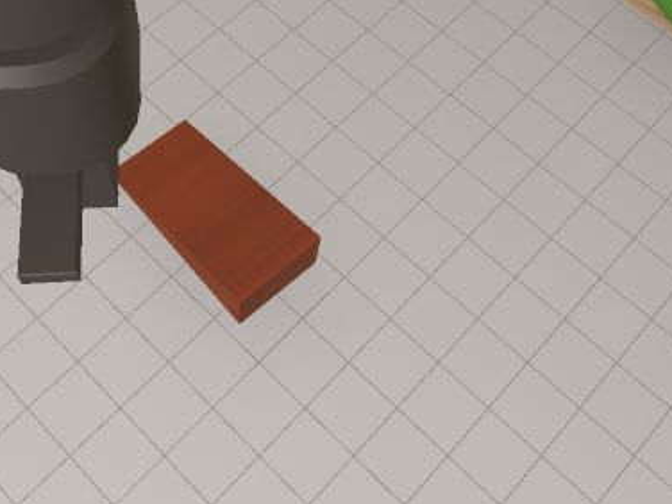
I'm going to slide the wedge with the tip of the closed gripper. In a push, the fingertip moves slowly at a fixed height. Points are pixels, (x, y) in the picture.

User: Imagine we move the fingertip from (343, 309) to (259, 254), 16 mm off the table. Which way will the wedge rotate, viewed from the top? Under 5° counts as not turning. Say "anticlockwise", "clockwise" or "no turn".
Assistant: no turn
